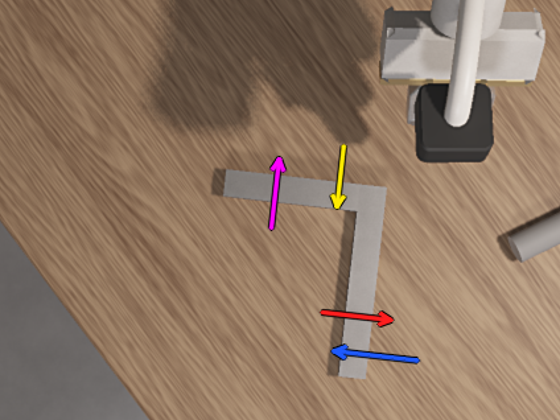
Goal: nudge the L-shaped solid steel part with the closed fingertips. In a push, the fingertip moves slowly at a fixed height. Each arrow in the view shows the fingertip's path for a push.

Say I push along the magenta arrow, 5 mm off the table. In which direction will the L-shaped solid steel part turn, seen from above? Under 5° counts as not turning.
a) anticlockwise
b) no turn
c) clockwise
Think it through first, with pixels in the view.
The push goes from (271, 227) to (279, 159).
In the view, it goes mostly up.
The center of mass is at (333, 244).
The push's line passes left of the center of mass.
Pushing up, left of the center of mass, turns it clockwise.
Answer: c
